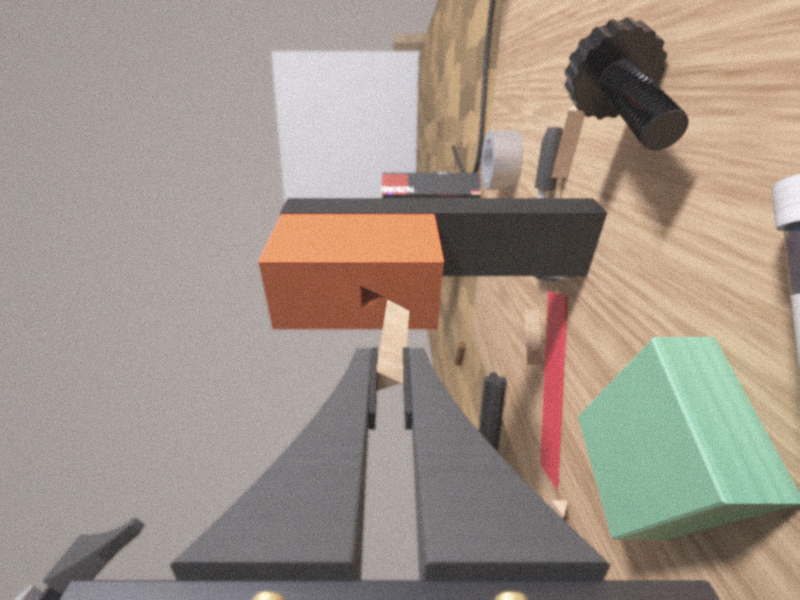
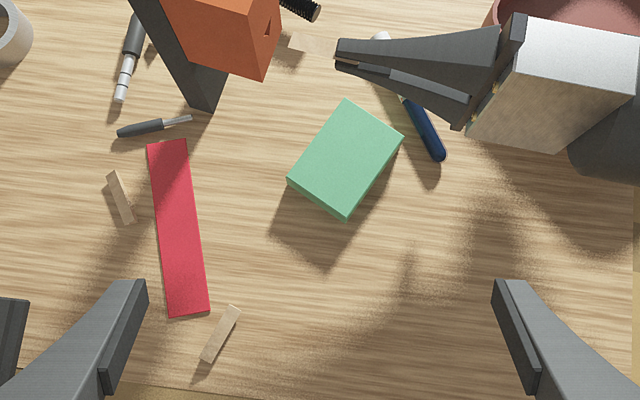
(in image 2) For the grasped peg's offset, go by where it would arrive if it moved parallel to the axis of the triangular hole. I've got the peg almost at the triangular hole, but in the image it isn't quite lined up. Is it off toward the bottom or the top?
bottom

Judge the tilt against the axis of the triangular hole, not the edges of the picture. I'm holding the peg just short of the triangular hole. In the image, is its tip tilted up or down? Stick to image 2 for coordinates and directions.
Down

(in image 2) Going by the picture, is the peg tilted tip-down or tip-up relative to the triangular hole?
tip-down

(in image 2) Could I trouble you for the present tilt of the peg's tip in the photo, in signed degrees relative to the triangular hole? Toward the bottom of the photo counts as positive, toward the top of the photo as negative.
+2°

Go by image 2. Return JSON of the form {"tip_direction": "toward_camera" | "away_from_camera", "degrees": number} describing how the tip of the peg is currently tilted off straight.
{"tip_direction": "away_from_camera", "degrees": 5}

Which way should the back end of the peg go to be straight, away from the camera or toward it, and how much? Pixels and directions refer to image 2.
Away from the camera, 5 degrees.

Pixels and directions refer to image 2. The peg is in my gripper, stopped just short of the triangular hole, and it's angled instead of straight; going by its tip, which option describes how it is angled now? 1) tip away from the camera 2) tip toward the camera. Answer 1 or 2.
1

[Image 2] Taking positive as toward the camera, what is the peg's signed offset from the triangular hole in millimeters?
-8.9 mm
